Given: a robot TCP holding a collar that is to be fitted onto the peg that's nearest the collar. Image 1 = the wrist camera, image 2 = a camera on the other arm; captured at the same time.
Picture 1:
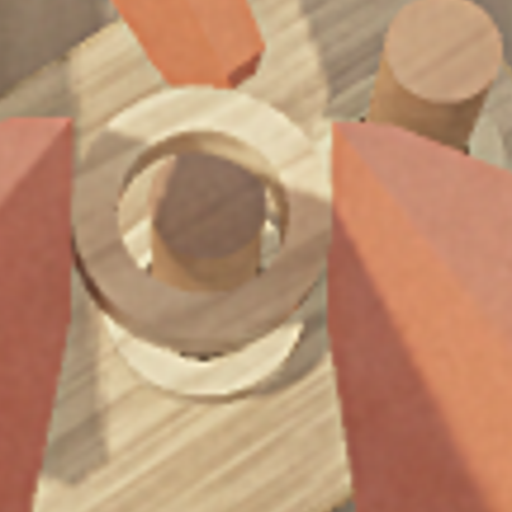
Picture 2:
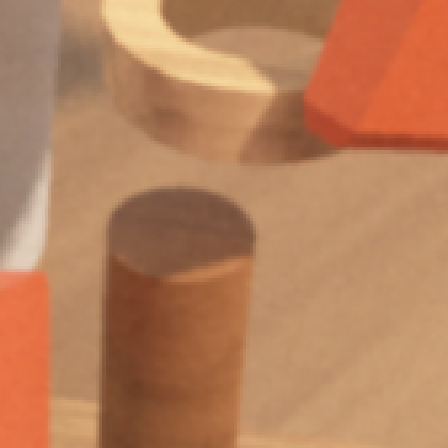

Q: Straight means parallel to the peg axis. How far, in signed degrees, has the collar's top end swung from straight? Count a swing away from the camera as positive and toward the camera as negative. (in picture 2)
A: +3°
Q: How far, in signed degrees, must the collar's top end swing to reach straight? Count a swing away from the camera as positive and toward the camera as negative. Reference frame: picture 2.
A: -3°
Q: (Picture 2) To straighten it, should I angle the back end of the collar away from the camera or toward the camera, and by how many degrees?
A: Toward the camera, 3 degrees
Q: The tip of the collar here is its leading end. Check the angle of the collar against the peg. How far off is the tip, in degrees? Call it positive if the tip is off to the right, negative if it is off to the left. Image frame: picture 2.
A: +3°
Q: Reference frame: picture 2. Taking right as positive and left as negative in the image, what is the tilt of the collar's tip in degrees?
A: 3°
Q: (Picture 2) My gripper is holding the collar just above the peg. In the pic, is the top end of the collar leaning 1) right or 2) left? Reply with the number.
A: 2
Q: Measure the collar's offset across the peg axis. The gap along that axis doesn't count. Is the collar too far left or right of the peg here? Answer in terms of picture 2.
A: right
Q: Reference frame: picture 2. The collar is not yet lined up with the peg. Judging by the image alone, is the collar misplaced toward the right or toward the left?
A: Toward the right
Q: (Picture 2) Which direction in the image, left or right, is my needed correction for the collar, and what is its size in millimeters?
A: Left, 4 mm
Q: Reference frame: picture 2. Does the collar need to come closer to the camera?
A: Yes.
